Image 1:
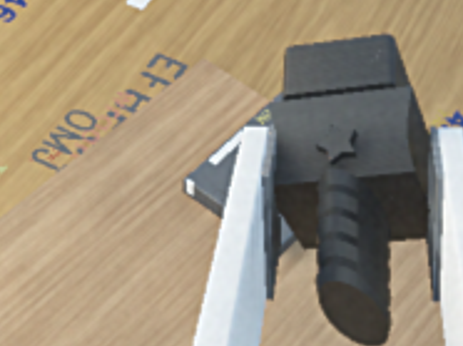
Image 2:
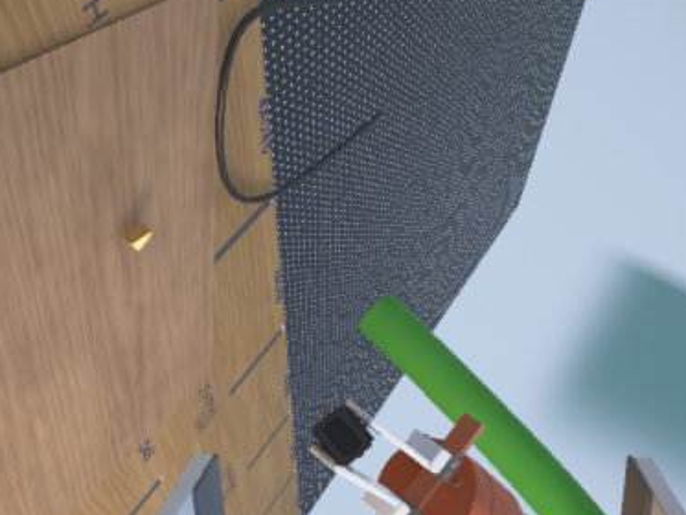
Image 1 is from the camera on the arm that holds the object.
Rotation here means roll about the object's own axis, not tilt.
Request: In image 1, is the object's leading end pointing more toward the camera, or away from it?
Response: away

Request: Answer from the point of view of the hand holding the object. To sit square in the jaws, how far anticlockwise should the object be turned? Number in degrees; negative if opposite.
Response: -13

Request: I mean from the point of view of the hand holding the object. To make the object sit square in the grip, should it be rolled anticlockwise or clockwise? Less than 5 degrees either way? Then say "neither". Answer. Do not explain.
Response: clockwise

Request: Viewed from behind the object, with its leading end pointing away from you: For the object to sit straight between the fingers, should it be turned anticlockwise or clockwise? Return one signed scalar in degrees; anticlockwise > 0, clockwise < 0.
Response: -13

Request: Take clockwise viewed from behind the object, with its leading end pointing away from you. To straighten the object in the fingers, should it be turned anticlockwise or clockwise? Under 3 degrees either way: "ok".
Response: clockwise
